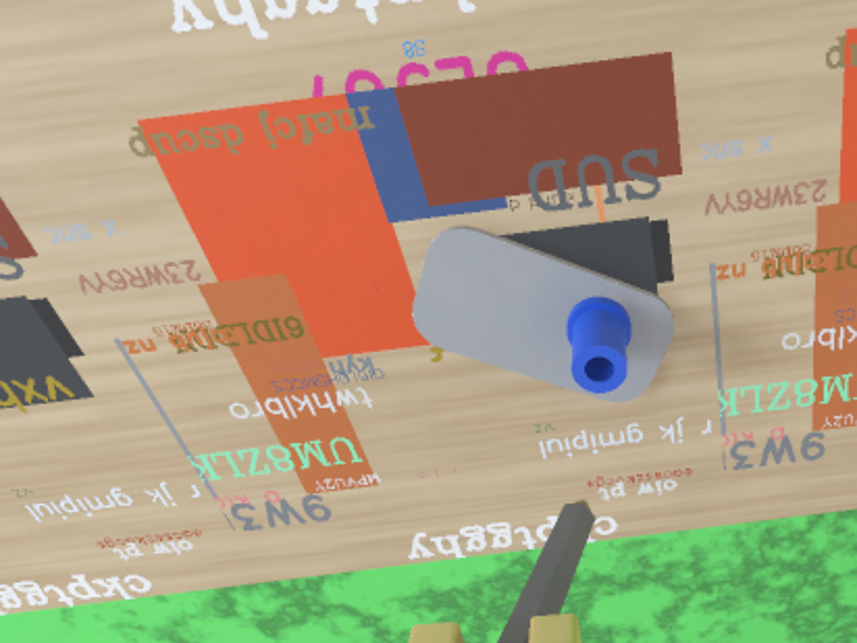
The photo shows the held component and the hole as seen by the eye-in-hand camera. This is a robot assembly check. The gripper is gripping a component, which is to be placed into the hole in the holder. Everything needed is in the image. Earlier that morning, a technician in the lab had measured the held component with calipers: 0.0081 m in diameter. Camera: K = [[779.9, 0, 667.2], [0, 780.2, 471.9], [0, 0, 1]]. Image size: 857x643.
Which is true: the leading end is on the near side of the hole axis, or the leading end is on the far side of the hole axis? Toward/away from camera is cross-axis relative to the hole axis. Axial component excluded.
Near side
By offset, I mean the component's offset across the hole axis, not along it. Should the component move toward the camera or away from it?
away
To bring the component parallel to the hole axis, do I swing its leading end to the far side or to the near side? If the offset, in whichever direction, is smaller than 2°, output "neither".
Near side
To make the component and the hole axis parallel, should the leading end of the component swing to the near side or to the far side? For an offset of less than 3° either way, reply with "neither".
Near side
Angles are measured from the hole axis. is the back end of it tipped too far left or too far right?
left
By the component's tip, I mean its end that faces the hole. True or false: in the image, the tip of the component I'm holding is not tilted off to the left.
True
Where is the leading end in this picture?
[584, 500]
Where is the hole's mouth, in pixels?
[599, 369]
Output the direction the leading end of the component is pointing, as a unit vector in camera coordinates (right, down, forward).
[0.07, -0.35, 0.93]
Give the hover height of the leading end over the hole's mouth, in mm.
70.1
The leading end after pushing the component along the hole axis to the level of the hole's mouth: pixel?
[586, 340]
